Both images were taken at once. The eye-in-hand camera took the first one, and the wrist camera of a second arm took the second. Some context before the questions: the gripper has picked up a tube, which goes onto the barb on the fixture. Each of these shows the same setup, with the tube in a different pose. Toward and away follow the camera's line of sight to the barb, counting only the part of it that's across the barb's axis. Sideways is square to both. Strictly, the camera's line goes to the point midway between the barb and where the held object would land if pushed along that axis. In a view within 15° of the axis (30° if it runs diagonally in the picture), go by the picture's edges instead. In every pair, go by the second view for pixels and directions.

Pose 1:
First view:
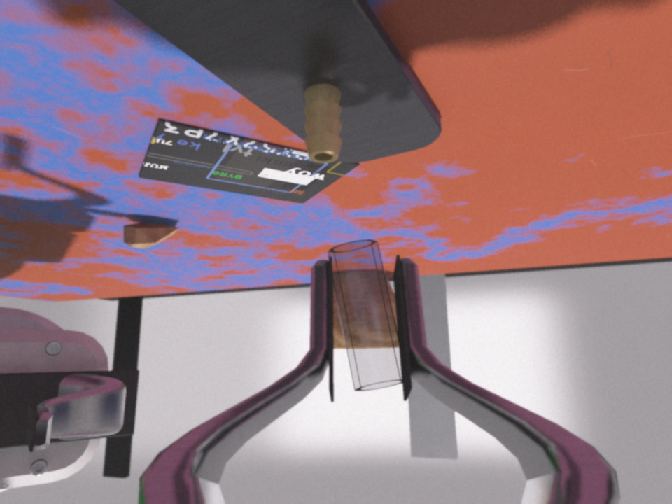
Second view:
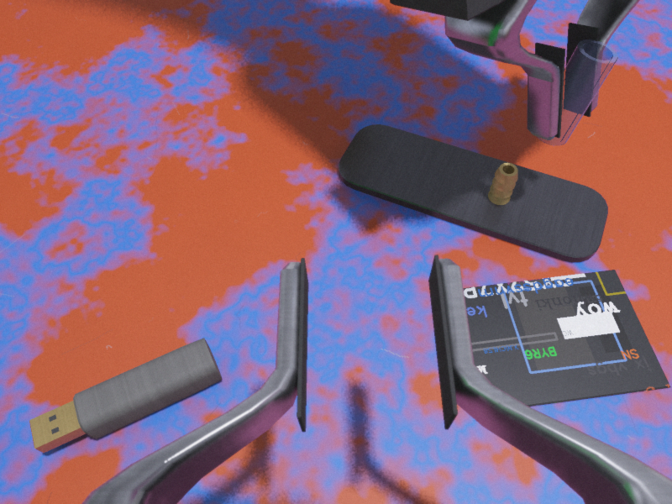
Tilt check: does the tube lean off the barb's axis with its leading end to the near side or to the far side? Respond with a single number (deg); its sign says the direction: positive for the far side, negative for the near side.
-8

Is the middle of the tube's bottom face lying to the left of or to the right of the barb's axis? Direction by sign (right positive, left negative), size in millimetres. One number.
7.6

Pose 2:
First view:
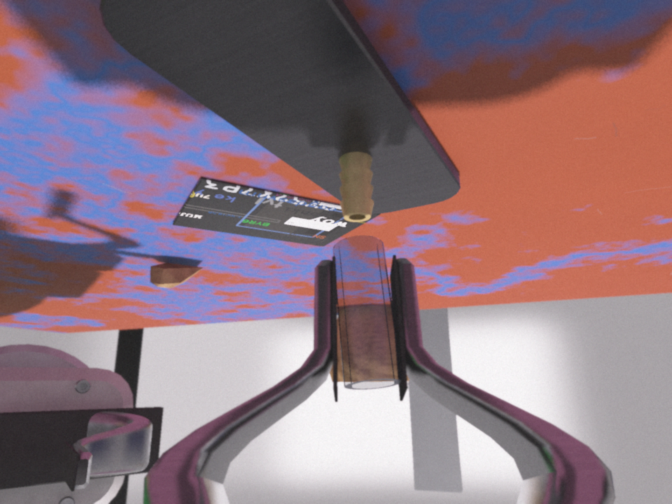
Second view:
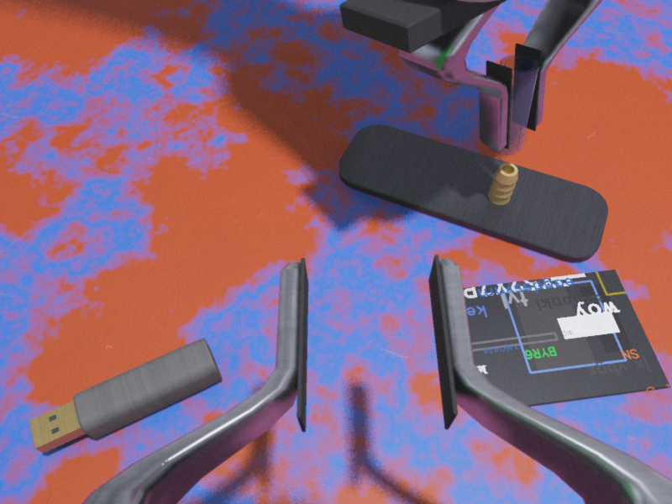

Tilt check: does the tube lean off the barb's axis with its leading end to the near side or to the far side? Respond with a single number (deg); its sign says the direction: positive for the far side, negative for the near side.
-8

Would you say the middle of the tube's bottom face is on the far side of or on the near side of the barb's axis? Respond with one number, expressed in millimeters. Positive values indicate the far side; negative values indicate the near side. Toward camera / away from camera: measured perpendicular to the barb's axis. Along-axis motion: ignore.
1.8

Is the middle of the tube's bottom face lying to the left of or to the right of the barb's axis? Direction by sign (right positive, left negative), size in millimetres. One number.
-3.4

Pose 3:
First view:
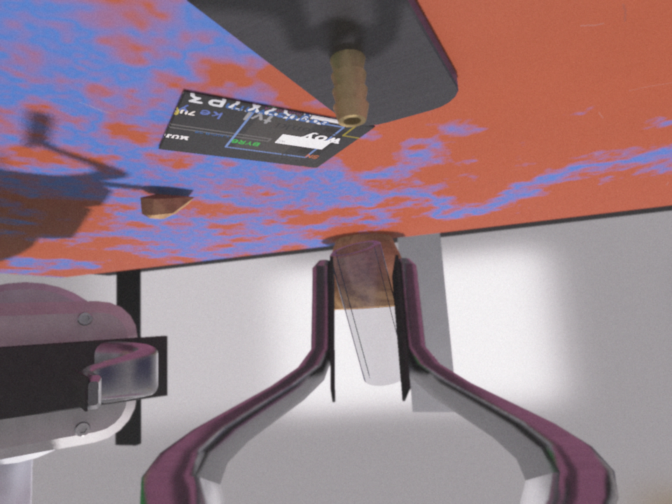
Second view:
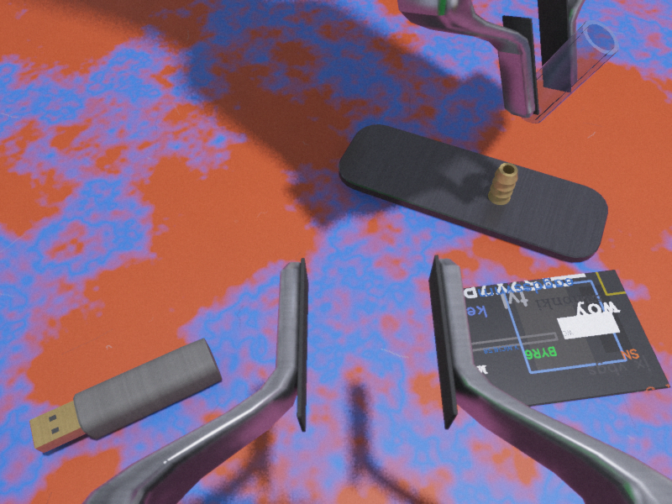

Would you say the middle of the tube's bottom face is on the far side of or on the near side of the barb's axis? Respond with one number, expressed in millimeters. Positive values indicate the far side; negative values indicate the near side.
-1.3

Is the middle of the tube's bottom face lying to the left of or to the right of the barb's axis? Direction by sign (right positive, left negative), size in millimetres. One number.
-0.5

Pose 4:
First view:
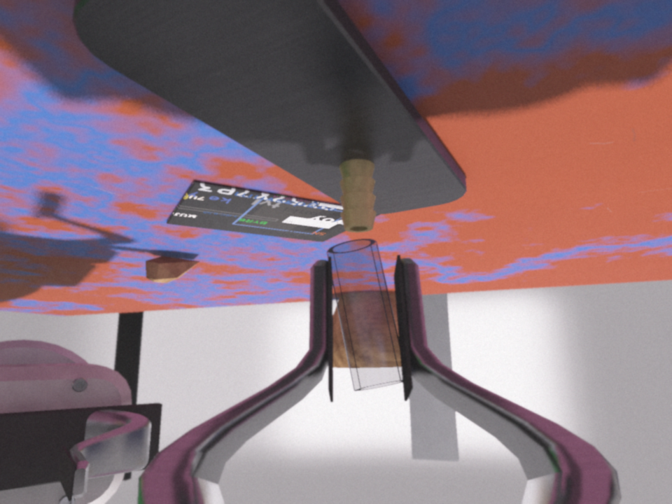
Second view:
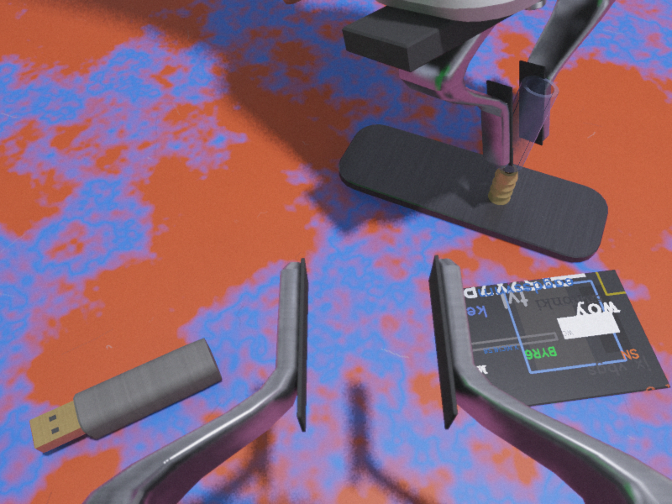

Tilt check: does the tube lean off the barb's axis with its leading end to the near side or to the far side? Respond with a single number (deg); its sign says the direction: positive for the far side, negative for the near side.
-9

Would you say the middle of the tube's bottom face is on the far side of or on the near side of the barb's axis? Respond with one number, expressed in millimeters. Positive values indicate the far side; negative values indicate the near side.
-0.9

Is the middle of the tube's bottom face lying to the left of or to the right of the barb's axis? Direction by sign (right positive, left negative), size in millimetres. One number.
-1.5
